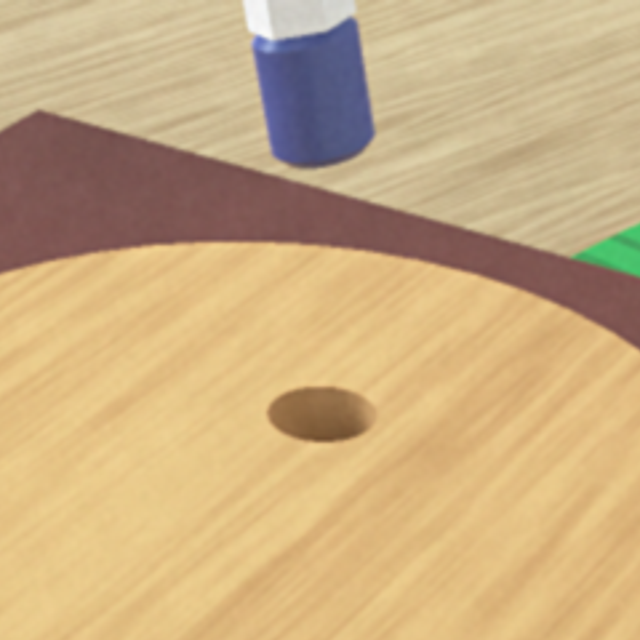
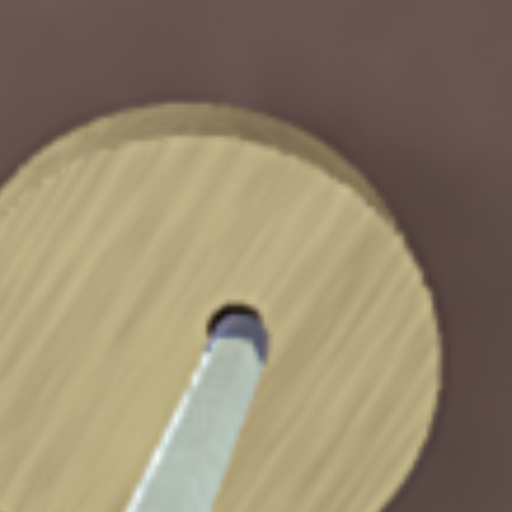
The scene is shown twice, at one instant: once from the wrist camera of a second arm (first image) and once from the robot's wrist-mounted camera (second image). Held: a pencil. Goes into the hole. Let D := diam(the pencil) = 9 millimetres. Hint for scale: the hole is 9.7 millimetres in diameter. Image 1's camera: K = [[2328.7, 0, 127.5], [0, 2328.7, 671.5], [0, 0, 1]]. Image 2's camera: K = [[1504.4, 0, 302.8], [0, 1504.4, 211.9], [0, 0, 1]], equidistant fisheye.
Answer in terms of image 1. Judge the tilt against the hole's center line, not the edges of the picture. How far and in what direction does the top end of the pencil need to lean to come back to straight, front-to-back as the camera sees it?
5° toward the camera

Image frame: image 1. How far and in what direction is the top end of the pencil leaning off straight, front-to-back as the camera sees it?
5° away from the camera

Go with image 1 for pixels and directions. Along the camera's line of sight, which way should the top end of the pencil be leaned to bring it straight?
Toward the camera

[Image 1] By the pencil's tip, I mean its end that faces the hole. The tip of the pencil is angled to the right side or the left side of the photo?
It is angled to the right side.

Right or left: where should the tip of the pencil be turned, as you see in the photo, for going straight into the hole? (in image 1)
left

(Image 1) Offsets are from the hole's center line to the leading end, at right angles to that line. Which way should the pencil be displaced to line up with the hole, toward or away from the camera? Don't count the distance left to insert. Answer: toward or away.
toward

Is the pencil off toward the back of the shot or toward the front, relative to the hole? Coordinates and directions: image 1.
Toward the back
